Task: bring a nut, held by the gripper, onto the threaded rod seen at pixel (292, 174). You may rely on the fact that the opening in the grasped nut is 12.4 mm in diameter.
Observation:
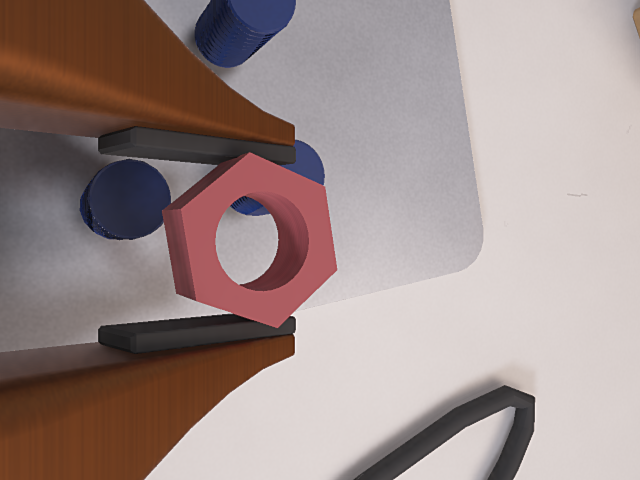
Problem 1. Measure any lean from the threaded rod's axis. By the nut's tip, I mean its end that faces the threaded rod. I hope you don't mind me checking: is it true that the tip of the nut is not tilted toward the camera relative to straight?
No

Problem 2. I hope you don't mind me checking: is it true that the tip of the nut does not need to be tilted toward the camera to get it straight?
Yes

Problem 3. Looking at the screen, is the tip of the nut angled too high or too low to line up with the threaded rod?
Too high

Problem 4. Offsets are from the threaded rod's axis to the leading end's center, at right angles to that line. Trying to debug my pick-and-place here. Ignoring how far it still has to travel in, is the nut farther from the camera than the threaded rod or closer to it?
Closer

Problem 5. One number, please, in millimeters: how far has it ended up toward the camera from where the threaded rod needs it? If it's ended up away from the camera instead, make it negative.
+13.7 mm

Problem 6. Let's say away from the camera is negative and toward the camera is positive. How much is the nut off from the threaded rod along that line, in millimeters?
+13.7 mm

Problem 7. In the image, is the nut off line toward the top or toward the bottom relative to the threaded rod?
Toward the bottom
